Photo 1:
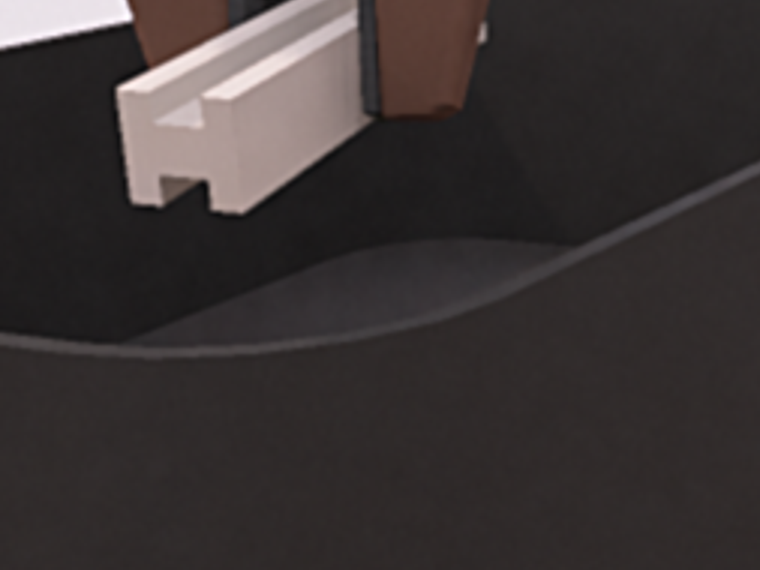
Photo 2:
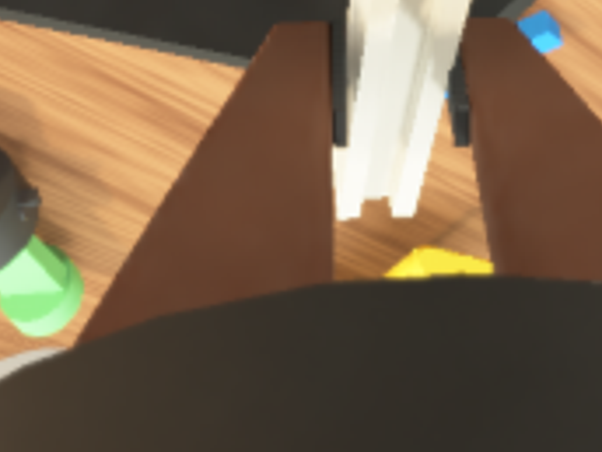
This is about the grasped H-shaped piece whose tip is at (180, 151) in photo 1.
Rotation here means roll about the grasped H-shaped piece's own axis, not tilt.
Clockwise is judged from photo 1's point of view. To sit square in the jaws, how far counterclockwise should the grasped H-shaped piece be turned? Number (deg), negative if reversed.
5
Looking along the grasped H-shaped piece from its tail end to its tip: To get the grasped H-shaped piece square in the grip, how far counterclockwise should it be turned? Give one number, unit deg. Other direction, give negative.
-5
